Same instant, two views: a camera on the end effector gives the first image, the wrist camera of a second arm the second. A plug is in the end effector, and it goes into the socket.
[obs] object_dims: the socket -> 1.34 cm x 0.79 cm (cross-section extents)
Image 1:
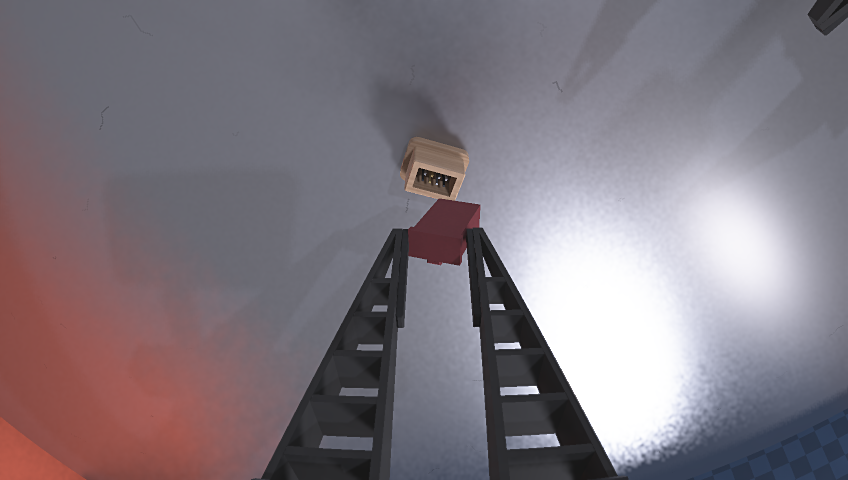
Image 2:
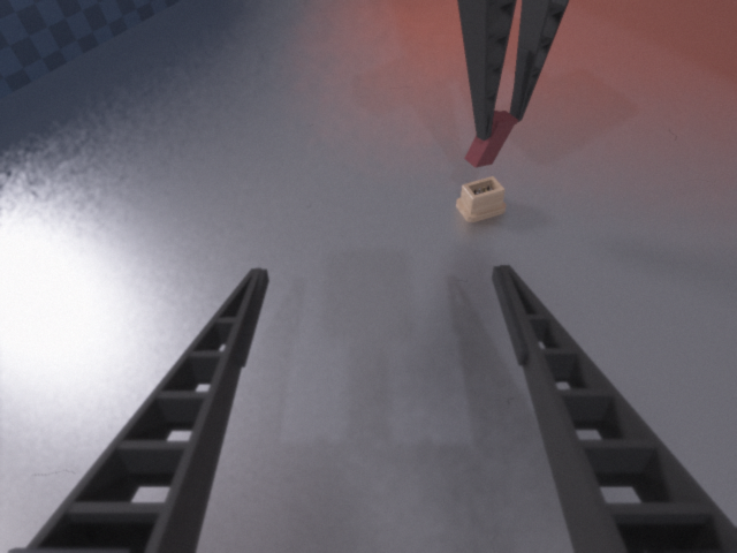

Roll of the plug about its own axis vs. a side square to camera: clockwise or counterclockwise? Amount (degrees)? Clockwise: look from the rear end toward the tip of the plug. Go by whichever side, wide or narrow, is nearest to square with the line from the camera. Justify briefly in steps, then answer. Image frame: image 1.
Across its tip, its midline runs from [439, 209] to [480, 215]
Square to the camera, that would run from [441, 199] to [476, 225]
So it's rolled about 30° counterclockwise
Answer: Counterclockwise, 30°

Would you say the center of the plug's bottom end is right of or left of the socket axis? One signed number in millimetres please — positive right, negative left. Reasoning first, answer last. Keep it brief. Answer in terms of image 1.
Tip at [459, 212], socket at [434, 182]
Gap along the axis ≈ 19.1 mm
Pushed straight in, it lands at [456, 180]
Its miss has a component of 22.1 px right
Scale that way ≈ 2.98 px/mm
Offset = 22.1 / 2.98 = 7.4 mm
Answer: 7.4

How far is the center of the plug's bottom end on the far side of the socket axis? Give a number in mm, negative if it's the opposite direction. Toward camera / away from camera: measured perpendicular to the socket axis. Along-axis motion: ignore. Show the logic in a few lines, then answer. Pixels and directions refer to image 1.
Image 1: tip at [459, 212], socket at [434, 182]
Image 2: tip at [478, 161], socket at [483, 187]
Let g be the gap along the axis, d the offset away from image 1's camera, and s the offset to the right in image 1
s ≈ 7.4 mm
In image 1 it looks 9.1 mm out along the axis: 0.51 g + 0.86 d - 0.04 s = 9.1
In image 2 it looks 11.2 mm out along the axis: 0.79 g + 0.37 d - 0.5 s = 11.2
Solving: g = 19.0 mm, d = -0.4 mm
Answer: -0.4

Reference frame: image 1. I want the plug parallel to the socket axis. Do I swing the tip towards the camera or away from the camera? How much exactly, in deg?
Towards, 11°

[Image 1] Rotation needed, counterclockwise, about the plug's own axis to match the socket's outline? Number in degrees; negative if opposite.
-18

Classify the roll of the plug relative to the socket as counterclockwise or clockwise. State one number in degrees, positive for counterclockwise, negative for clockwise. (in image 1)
18

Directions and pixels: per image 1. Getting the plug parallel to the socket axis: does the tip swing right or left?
Left

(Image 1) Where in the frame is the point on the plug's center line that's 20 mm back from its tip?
[438, 241]

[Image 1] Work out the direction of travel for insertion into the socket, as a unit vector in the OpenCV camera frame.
[0.01, -0.61, 0.79]

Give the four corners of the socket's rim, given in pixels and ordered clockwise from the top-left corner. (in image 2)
[467, 186], [491, 179], [499, 188], [475, 195]

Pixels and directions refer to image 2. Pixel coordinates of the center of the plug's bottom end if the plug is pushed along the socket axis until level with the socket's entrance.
[474, 194]

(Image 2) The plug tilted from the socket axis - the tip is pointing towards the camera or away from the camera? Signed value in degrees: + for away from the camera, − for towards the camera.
-10
